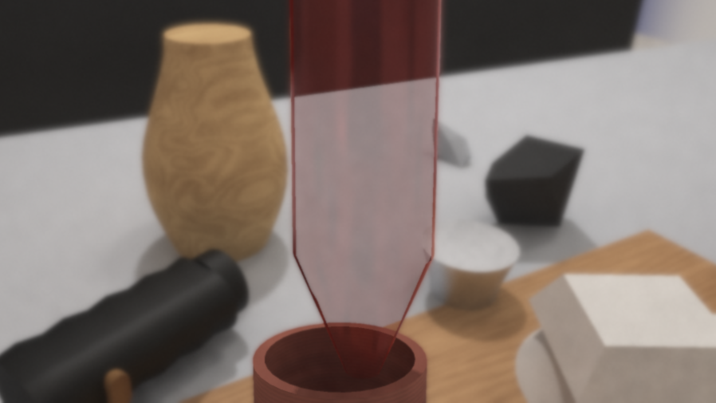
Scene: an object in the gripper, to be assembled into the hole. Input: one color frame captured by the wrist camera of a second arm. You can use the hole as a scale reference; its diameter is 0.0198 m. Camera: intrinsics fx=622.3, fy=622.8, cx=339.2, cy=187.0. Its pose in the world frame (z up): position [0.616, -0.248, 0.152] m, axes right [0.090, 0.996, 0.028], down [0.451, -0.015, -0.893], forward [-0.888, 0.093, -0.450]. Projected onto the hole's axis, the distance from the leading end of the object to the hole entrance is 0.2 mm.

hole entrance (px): [339, 355]
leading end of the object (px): [362, 370]
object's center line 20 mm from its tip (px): [363, 213]
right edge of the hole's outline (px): [414, 356]
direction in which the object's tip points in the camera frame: [0.00, 0.99, 0.17]
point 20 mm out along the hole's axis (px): [339, 206]
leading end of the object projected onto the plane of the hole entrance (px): [362, 371]
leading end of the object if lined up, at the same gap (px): [339, 354]
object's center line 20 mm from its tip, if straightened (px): [363, 213]

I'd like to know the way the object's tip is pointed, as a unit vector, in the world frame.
[0.29, 0.00, -0.96]

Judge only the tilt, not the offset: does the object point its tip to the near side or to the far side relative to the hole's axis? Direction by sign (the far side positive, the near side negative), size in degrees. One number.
0

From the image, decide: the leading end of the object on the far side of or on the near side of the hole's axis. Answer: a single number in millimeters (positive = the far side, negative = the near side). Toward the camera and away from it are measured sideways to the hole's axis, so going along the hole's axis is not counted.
-4.6

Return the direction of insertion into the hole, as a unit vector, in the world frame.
[0.29, 0.00, -0.96]

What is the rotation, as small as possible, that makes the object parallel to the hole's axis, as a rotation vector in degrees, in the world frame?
[0, 0, 0]
